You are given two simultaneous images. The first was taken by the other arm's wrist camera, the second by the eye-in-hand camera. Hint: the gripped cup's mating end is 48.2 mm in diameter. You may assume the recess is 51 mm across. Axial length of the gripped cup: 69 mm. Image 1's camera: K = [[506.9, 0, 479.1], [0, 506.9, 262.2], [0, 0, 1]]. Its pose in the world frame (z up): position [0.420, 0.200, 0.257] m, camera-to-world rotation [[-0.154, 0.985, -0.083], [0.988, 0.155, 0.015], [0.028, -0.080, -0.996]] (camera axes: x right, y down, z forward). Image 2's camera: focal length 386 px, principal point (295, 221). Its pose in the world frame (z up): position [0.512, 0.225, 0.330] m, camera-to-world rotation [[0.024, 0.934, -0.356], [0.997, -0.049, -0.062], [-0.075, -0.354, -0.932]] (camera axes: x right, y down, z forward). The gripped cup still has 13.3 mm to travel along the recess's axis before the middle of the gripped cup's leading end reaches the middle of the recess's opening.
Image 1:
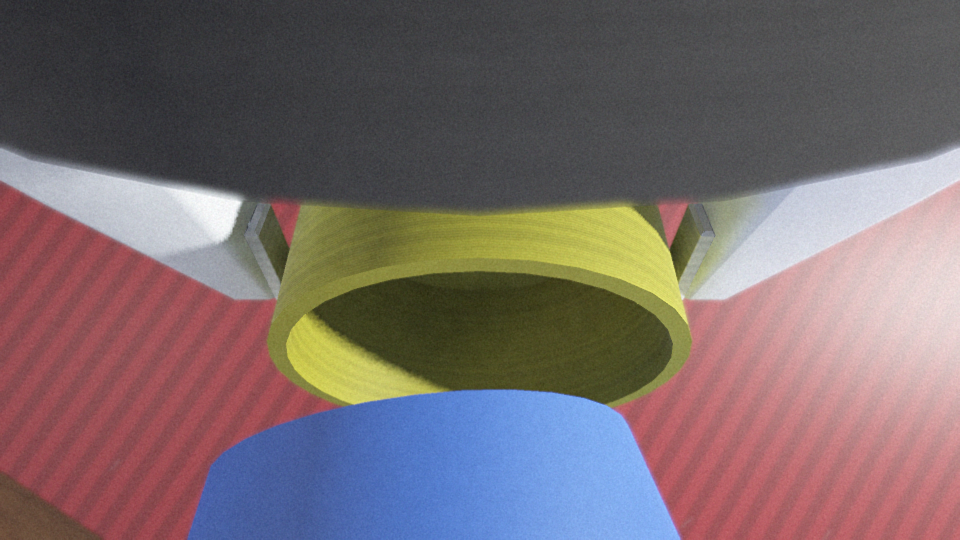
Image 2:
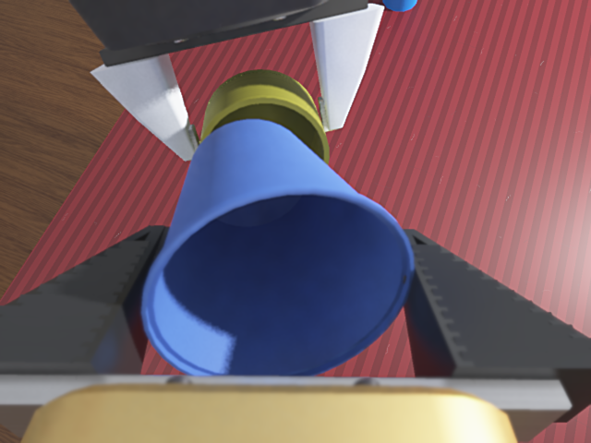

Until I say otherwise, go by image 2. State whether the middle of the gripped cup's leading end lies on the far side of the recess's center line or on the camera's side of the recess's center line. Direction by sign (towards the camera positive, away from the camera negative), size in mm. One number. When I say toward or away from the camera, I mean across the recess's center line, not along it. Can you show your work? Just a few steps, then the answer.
Image 2: leading end at (251, 177), recess at (265, 160)
Image 1: leading end at (430, 469), recess at (479, 369)
Let g be the gap along the axis, d the offset away from image 2's camera, and s the offset to the right in image 2
s ≈ -6.2 mm
In image 2 it looks 6.3 mm out along the axis: 0.51 g + 0.86 d + 0.03 s = 6.3
In image 1 it looks 11.9 mm out along the axis: 0.93 g + 0.36 d + 0.07 s = 11.9
Solving: g = 13.4 mm, d = -0.4 mm
So: 0.4
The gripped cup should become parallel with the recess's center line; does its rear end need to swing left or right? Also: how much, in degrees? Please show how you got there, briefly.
Leading end at (251, 177)
50 mm back along its center line: (273, 259)
If it were straight, that would be at (254, 269)
The difference has a component of 20.3 px right
At about 3.37 px/mm, that's 20.3 / 3.37 = 6.0 mm
Its rear end leans asin(6.0 / 50) = 7° that way, so its leading end points left
So: left, 7°
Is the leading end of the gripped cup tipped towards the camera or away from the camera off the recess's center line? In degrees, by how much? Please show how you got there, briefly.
Leading end at (251, 177)
50 mm back along its center line: (273, 259)
If it were straight, that would be at (254, 269)
The difference has a component of 7.9 px towards the camera
At about 2.36 px/mm, that's 7.9 / 2.36 = 3.3 mm
Its rear end leans asin(3.3 / 50) = 4° that way, so its leading end points away from the camera
So: away, 4°
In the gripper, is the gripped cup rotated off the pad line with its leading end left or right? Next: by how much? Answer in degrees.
left, 13°
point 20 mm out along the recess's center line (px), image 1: (479, 533)
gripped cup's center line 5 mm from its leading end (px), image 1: (433, 514)
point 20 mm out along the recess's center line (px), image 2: (267, 187)
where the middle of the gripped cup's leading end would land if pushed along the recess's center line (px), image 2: (250, 160)
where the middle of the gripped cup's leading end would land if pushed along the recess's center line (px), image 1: (435, 365)
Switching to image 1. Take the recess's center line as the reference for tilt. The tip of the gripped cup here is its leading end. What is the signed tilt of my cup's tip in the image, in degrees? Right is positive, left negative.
-7°
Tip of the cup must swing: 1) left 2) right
2
